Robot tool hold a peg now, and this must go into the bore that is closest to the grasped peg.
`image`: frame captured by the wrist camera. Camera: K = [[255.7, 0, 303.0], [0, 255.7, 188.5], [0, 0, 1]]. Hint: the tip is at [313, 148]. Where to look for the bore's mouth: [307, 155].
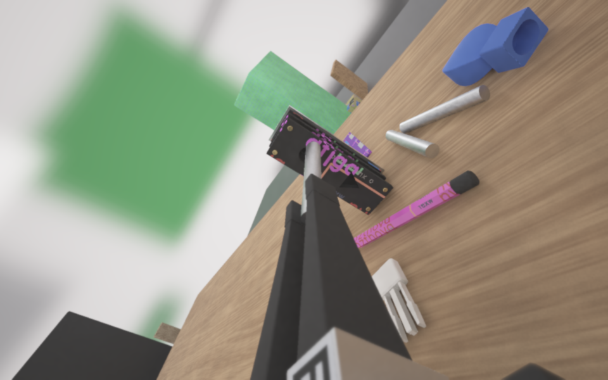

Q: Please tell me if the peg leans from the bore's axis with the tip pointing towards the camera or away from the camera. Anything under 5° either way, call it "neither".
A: Towards

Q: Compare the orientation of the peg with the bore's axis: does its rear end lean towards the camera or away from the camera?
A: Away

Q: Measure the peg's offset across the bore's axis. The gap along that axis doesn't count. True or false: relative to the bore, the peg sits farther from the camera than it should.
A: False

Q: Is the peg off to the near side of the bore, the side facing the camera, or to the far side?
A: near

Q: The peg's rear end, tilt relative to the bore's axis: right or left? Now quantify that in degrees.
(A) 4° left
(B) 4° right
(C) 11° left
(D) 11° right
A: A
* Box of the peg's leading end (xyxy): [306, 141, 320, 154]
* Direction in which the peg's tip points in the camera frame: [0.04, -0.59, 0.81]
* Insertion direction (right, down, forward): [-0.01, -0.44, 0.90]

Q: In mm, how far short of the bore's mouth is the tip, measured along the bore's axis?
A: Hard to tell from this far: probably 0 to 16 mm. A closer look would settle it.
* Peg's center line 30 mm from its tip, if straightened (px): [315, 161]
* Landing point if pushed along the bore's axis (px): [313, 146]
